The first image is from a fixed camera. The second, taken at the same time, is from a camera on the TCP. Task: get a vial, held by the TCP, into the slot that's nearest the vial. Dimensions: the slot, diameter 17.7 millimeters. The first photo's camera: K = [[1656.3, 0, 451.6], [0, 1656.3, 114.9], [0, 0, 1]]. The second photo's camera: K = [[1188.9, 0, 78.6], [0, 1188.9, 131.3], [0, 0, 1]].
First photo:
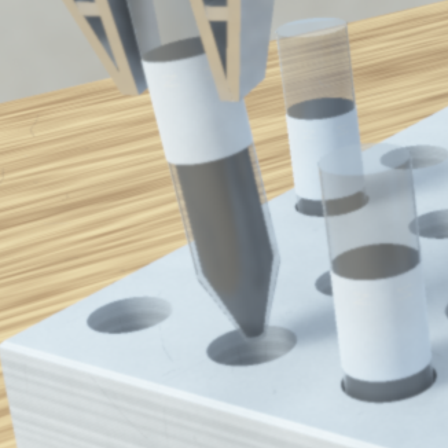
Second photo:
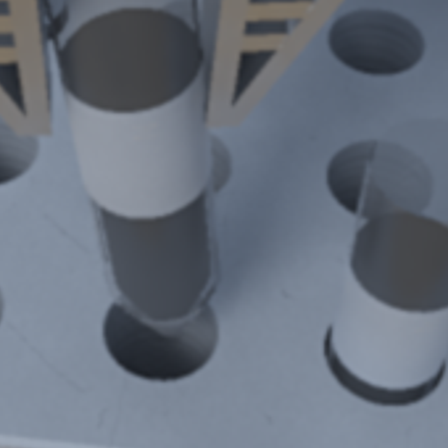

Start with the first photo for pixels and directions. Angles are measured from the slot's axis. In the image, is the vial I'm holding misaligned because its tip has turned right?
Yes

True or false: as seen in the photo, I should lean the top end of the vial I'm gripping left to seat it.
False

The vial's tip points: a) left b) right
b

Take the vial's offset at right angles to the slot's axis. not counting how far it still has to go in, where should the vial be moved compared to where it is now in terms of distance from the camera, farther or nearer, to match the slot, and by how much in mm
farther, 1 mm

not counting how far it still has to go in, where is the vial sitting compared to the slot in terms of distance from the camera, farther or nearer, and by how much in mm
nearer, 1 mm

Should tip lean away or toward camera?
away

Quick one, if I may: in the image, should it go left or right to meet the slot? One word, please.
left

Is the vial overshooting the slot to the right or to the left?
right

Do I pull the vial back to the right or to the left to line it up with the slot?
left
